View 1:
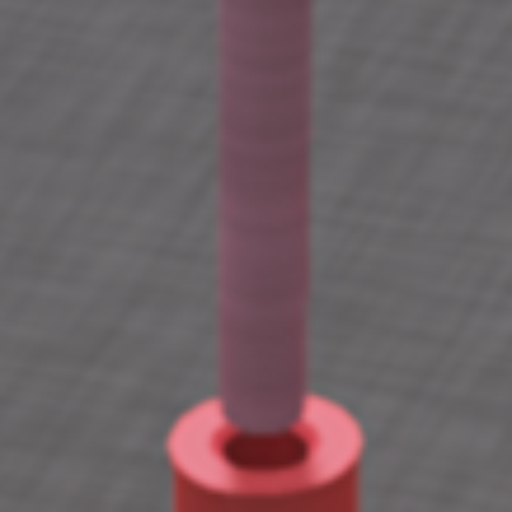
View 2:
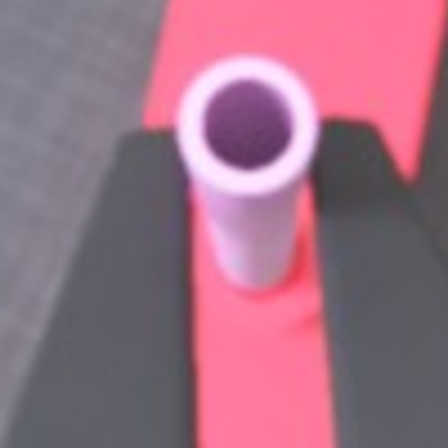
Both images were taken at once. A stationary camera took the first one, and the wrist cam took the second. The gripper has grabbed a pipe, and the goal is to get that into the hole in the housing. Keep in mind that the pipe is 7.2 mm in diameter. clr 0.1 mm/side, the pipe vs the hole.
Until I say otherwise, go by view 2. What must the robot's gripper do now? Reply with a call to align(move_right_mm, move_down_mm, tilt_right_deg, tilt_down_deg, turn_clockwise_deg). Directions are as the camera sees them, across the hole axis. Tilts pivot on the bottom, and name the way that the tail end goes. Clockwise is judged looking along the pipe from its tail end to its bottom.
align(0.7, 0.0, -1, 2, 0)
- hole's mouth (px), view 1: [265, 442]
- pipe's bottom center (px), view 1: [262, 408]
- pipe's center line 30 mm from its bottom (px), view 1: [265, 86]
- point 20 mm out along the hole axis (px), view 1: [257, 231]
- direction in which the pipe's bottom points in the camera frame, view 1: [0.00, 0.79, 0.61]
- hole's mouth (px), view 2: [262, 255]
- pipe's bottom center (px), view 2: [255, 254]
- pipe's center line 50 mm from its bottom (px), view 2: [253, 214]
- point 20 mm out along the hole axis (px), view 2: [258, 248]
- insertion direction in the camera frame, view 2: [-0.02, 0.14, 0.99]
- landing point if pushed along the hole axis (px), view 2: [256, 255]
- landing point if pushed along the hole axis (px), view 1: [263, 438]
